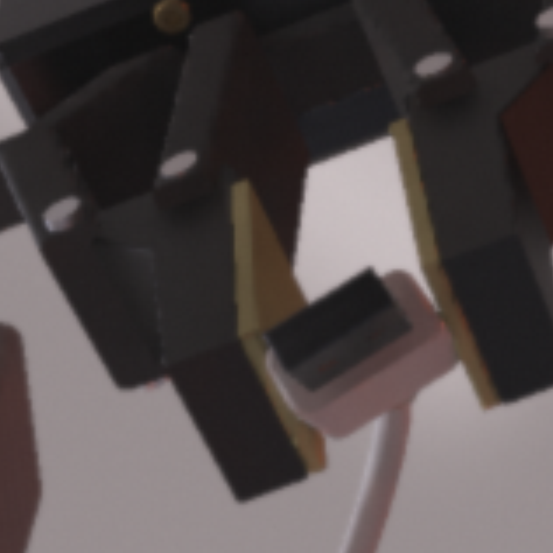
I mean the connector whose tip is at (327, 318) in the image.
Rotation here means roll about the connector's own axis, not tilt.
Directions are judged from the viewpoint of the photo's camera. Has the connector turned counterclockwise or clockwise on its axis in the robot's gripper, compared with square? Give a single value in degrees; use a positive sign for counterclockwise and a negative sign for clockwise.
12
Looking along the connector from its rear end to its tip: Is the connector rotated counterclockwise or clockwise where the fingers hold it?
clockwise
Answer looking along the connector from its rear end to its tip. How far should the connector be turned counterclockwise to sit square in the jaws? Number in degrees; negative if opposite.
12
